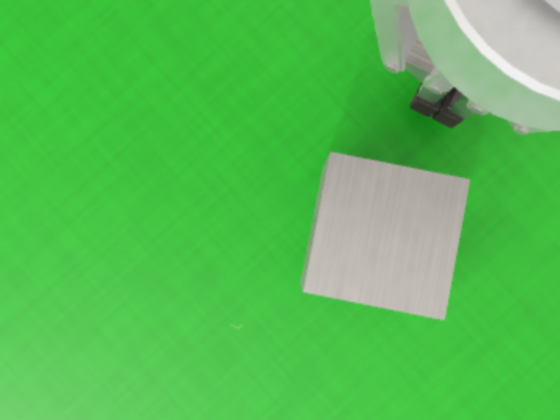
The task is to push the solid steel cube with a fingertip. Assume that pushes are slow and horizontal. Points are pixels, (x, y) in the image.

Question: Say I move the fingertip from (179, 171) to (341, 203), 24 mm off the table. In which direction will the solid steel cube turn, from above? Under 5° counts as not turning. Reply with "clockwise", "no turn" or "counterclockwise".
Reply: clockwise

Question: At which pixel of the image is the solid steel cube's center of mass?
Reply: (377, 236)
